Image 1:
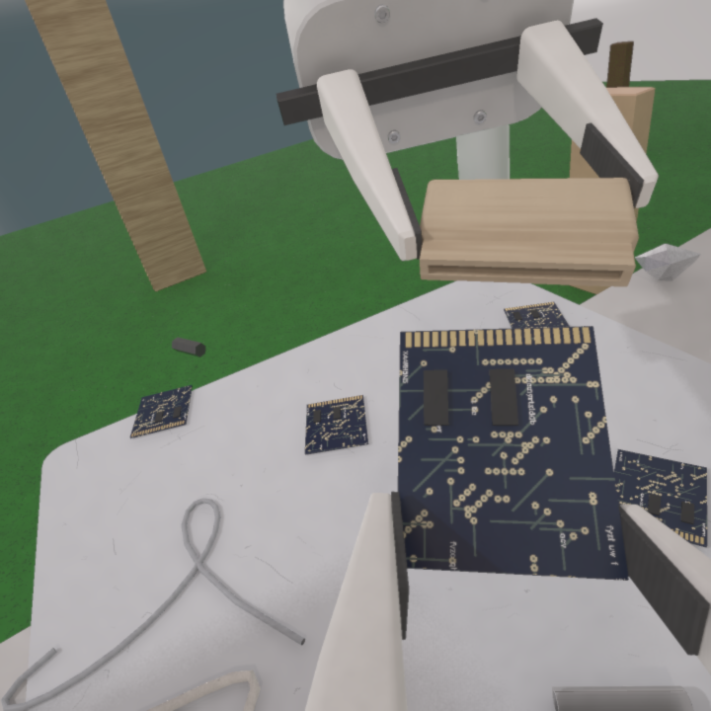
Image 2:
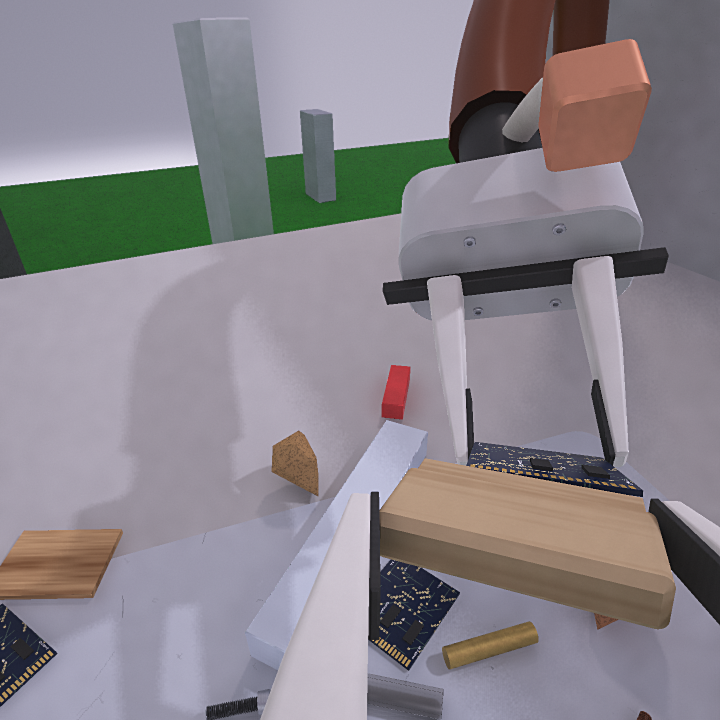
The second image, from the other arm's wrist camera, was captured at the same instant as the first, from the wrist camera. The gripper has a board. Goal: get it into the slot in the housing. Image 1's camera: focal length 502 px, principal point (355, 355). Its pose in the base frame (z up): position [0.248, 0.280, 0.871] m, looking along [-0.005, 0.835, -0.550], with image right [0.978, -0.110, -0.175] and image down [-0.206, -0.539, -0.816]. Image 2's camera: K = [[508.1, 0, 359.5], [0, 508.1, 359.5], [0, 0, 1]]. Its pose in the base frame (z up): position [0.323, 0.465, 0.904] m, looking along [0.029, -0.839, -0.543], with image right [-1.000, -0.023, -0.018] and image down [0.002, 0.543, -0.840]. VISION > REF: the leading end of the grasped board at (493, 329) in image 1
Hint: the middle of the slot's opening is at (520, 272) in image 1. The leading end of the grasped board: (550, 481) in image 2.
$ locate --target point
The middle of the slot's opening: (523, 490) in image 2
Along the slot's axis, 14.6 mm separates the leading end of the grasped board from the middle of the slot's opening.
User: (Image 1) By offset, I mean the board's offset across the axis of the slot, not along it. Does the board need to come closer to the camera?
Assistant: Yes.
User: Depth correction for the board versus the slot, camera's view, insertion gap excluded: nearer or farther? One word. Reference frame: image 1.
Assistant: nearer
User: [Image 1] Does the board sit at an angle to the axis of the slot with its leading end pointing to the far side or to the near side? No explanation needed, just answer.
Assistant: near side
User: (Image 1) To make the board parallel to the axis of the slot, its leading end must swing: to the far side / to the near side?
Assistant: far side
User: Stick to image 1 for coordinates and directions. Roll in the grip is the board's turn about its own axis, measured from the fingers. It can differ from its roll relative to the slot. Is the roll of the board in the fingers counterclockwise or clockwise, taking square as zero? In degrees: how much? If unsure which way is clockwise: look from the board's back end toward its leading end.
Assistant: 10 deg counterclockwise
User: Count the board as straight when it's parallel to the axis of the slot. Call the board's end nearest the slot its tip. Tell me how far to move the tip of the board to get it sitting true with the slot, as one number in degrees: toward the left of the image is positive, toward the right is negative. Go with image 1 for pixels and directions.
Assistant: -6°
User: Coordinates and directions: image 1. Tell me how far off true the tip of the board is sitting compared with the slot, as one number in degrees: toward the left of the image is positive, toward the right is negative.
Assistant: 6°
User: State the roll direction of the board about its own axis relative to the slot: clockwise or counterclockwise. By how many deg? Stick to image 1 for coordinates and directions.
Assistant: 1 deg clockwise
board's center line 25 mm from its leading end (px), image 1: (499, 440)
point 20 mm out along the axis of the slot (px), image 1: (519, 340)
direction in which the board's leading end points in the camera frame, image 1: [0.05, -0.93, 0.36]
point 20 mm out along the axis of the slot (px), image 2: (531, 455)
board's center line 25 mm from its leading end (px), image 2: (542, 464)
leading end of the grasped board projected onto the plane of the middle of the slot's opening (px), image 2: (547, 509)
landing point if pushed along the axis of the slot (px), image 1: (495, 282)
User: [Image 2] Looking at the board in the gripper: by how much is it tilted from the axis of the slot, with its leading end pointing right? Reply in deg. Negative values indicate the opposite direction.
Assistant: +6
